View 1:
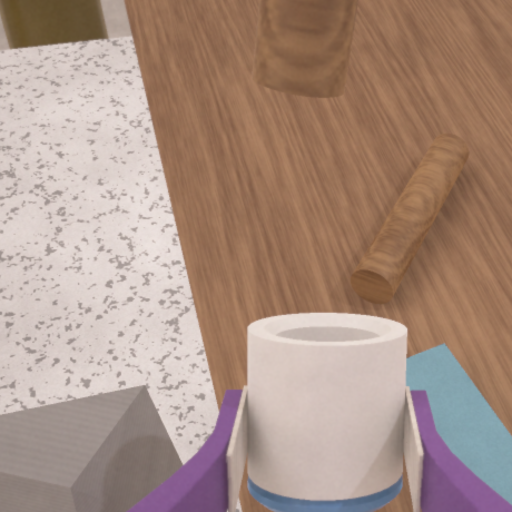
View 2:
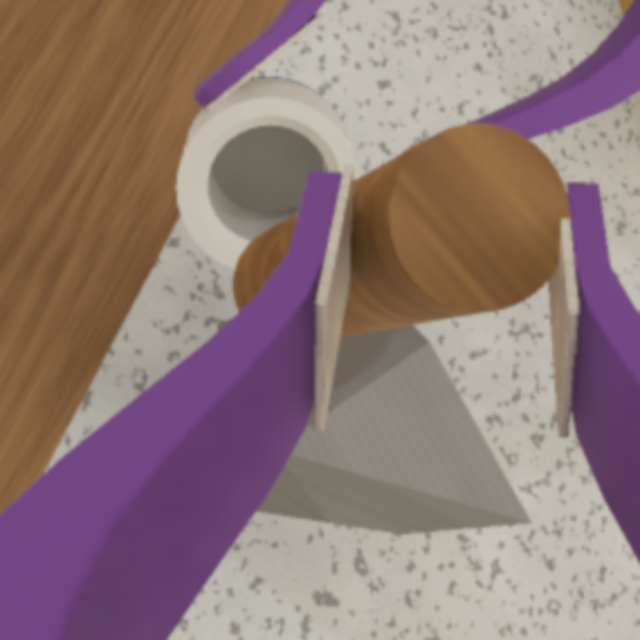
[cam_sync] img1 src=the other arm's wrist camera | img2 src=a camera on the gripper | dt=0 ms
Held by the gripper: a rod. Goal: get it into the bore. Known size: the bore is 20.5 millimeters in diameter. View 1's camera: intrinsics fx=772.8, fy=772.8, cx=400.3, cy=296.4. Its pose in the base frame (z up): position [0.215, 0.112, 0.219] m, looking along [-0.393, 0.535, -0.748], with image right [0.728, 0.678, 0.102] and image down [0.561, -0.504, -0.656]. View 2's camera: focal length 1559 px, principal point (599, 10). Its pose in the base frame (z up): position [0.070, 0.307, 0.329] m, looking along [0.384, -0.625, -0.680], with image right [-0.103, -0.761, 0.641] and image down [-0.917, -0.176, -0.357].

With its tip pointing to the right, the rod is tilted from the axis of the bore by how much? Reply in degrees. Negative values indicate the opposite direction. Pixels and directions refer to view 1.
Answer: -7.1

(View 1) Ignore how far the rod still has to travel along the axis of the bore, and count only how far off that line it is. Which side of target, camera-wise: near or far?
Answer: Far.

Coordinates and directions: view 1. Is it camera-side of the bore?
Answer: No.

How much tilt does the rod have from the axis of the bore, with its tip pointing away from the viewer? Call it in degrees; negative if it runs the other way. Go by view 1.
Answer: +18.5
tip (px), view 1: (298, 84)
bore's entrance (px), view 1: (328, 327)
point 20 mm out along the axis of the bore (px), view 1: (329, 223)
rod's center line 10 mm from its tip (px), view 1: (305, 27)
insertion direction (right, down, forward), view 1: [-0.03, 0.99, 0.16]
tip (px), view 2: (292, 283)
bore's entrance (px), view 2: (269, 186)
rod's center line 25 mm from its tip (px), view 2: (329, 270)
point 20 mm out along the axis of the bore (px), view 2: (270, 210)
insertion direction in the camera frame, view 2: [-0.22, -0.08, 0.97]
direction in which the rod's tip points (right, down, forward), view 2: [-0.36, 0.22, 0.90]
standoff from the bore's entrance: 45.1 mm
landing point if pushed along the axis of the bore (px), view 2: (286, 218)
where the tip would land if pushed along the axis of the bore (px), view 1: (296, 325)

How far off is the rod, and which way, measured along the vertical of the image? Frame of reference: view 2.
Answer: 5.6 mm toward the bottom

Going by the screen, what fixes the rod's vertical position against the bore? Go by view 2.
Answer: Bring it higher
